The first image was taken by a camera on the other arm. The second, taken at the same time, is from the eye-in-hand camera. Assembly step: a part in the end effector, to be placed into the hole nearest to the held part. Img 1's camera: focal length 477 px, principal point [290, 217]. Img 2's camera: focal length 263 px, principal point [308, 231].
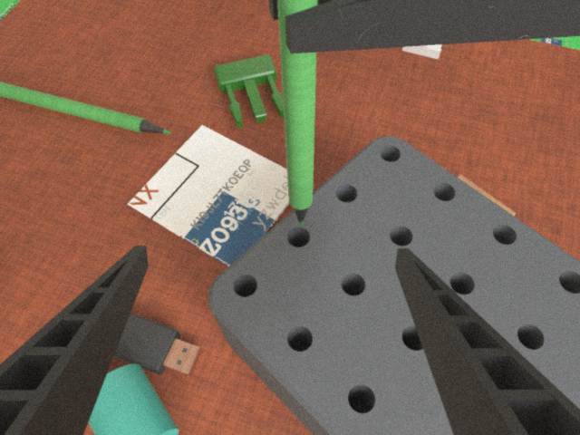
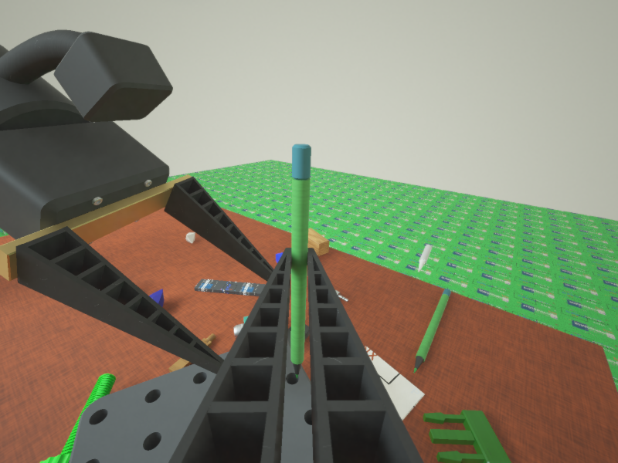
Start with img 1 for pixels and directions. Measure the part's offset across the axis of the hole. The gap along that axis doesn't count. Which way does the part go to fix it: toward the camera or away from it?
Toward the camera, 4 mm.

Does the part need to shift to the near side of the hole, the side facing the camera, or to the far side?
near

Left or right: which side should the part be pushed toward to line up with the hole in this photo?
left

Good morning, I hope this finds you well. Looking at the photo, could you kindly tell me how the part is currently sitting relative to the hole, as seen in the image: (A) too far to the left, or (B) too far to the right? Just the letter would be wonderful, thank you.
B

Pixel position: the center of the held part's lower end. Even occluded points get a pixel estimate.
[300, 224]

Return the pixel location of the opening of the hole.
[298, 237]

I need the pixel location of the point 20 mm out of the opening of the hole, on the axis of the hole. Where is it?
[298, 210]

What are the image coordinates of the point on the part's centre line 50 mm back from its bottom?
[299, 138]

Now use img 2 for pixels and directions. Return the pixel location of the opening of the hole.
[292, 378]

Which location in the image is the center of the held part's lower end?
[297, 377]

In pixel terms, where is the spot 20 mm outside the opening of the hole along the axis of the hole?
[292, 357]

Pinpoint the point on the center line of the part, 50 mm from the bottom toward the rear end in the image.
[298, 318]

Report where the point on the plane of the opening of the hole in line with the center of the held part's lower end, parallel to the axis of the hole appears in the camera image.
[296, 381]

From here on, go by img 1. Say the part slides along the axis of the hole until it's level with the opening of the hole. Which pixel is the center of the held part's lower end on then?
[301, 228]
